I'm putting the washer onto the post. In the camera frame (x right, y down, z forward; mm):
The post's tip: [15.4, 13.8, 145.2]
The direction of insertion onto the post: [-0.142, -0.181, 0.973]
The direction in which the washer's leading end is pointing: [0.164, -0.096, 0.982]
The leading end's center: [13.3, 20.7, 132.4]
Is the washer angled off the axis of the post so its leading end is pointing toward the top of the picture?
no
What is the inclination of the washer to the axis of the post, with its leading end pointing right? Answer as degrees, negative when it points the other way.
17.6
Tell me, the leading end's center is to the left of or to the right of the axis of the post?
left
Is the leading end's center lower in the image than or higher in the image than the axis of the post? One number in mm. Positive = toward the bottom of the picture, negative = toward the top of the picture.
4
